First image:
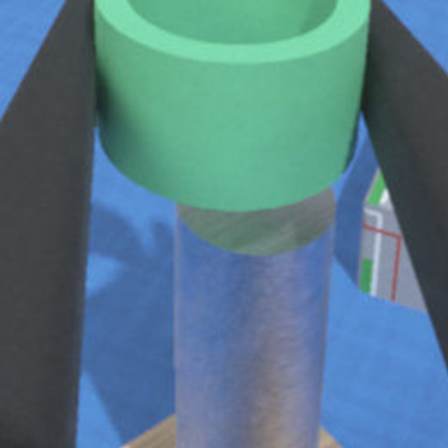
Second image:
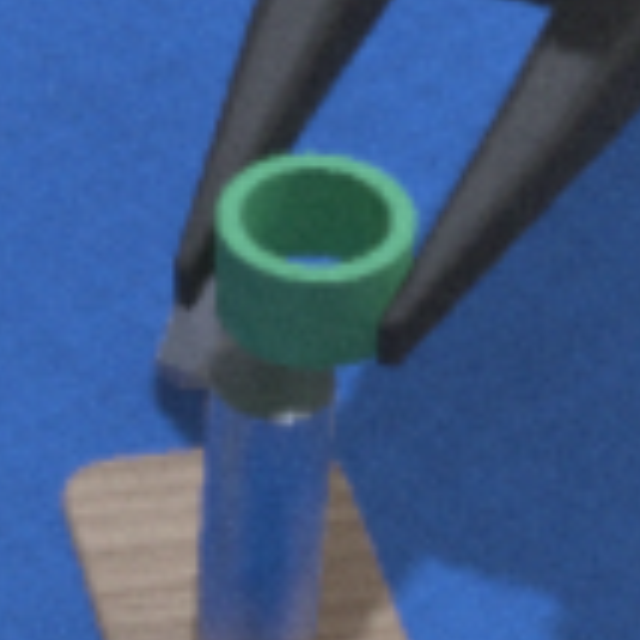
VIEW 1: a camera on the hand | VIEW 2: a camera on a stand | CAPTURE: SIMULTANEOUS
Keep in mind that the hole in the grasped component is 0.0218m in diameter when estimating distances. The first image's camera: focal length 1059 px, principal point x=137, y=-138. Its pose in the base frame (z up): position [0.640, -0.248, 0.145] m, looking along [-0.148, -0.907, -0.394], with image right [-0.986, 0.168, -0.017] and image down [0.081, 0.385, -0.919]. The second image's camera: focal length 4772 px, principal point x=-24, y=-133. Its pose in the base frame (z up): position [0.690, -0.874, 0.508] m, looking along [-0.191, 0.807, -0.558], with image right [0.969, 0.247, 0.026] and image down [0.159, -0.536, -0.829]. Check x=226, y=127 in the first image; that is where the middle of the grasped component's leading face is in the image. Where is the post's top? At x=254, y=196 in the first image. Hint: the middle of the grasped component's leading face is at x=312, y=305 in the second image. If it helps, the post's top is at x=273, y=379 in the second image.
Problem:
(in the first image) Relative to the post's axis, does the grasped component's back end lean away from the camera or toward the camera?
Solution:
Away

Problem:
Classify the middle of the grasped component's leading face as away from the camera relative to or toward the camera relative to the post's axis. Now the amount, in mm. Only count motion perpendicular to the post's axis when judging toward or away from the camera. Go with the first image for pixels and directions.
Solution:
3.8 mm toward

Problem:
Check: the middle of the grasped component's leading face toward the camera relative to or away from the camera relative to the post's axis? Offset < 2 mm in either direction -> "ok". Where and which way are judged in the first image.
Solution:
Toward

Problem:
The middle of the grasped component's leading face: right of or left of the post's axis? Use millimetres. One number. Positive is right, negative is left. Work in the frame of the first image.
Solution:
-3.4

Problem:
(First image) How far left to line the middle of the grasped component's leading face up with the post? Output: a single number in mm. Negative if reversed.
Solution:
-3.4
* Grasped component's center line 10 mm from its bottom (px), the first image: x=228, y=47
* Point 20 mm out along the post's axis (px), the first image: x=259, y=51
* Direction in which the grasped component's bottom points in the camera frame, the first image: [0.00, 0.93, 0.36]
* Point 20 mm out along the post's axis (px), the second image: x=282, y=271
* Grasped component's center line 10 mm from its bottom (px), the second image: x=314, y=252
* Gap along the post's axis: 12.5 mm
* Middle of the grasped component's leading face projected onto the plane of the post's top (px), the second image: x=306, y=372
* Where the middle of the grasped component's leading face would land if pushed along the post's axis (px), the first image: x=224, y=217

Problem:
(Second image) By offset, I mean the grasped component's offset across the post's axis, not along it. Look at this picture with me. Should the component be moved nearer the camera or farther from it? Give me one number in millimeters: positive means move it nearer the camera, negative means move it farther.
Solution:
+2.1 mm

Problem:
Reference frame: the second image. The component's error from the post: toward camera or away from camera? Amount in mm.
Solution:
Away from camera, 2.1 mm.
